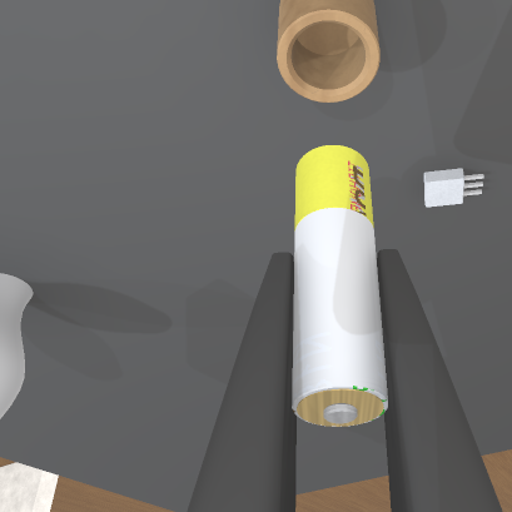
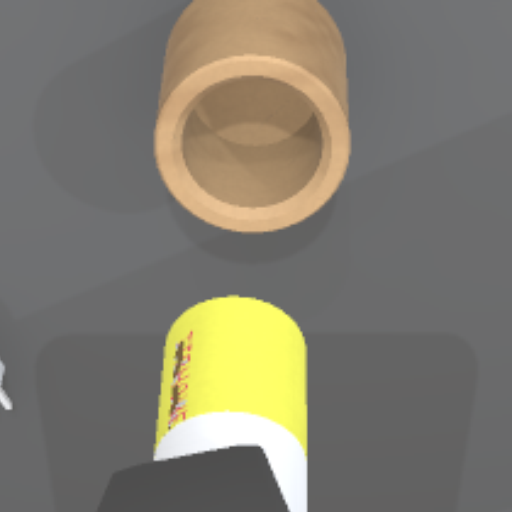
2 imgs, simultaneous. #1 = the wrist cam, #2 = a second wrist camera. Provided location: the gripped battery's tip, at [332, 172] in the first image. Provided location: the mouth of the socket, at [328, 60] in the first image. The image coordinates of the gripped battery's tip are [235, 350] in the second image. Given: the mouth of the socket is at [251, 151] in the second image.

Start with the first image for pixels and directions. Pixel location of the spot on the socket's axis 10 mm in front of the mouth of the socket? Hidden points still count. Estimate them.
[329, 87]
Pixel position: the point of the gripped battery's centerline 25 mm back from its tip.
[335, 274]
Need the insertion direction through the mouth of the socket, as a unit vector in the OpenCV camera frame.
[-0.03, -0.82, 0.56]
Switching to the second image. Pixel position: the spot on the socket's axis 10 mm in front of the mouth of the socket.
[249, 201]
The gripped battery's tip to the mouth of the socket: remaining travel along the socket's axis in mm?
35.2 mm
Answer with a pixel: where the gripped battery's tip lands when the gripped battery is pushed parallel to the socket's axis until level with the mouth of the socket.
[245, 153]
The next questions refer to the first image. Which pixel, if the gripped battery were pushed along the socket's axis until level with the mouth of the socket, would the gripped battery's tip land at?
[329, 63]
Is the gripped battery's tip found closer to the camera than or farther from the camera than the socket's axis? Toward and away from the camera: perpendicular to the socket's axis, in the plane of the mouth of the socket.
farther
